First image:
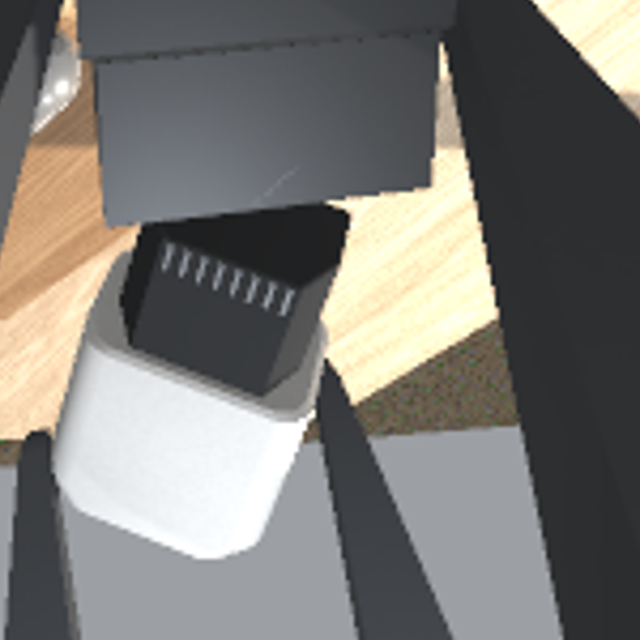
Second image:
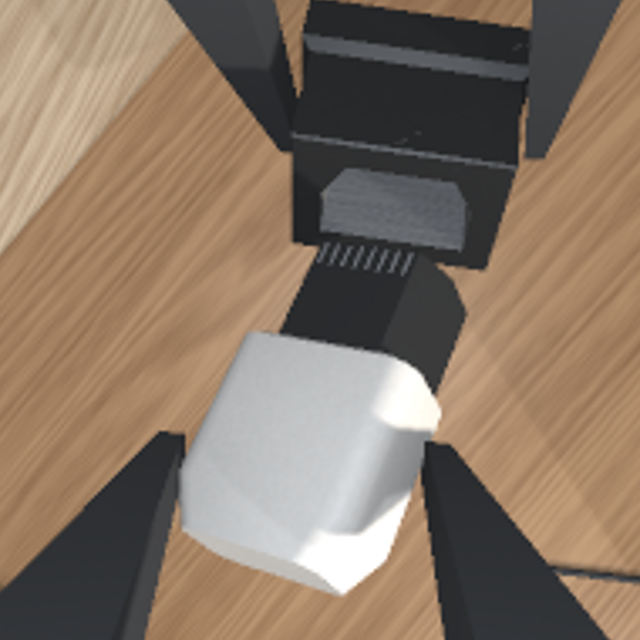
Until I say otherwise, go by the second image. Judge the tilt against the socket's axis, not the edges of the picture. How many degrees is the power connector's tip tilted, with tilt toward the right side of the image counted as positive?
14°
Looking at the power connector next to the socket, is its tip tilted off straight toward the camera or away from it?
Its tip is tilted off toward the camera.
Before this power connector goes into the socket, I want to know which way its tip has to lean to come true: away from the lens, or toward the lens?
Away from the lens
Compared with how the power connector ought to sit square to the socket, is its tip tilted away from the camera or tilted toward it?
Toward it
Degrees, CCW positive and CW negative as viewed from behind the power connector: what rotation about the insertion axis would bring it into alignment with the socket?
-23°
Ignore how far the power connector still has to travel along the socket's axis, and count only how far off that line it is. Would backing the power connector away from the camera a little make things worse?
Yes
